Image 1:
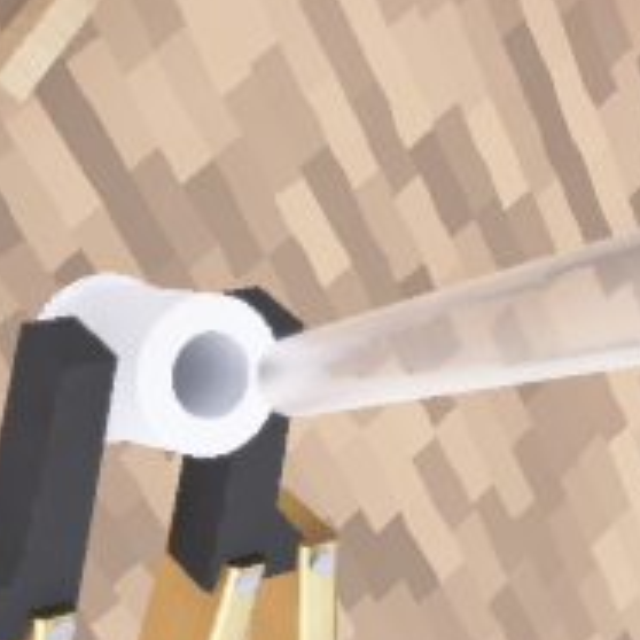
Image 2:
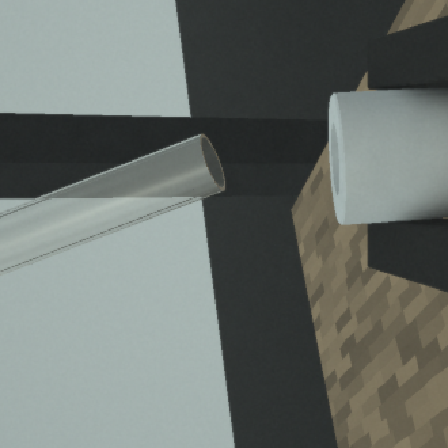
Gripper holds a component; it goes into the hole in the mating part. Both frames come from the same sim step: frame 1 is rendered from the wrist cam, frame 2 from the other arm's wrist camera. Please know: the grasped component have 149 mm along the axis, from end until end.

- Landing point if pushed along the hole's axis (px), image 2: (334,155)
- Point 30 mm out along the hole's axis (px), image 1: (325,393)
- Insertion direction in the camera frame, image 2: [0.99, -0.06, 0.08]

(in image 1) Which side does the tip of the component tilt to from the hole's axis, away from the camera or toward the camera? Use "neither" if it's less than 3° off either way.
Away
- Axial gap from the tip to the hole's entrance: 21.6 mm
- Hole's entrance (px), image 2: (335,159)
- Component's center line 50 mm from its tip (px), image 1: (397,353)
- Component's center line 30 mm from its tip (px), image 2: (60,221)
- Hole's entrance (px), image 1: (211,375)
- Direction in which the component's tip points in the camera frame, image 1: [-0.33, 0.09, 0.94]
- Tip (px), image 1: (294,376)
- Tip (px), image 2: (212,162)
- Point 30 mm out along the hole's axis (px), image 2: (163,169)

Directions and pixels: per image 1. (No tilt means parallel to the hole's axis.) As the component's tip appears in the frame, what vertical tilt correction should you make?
Tip tilted up

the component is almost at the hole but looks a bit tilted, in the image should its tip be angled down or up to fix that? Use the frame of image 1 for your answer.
its tip should be angled up.
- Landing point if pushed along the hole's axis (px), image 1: (214,364)

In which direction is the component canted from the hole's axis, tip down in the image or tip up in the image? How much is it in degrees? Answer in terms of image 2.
Up, 17°

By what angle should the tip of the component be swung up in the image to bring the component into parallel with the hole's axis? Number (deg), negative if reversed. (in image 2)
-17

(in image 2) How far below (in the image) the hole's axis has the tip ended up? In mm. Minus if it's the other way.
-0.7

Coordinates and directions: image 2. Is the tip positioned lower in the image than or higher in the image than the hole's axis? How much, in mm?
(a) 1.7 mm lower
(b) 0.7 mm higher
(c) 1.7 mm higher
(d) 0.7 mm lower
b
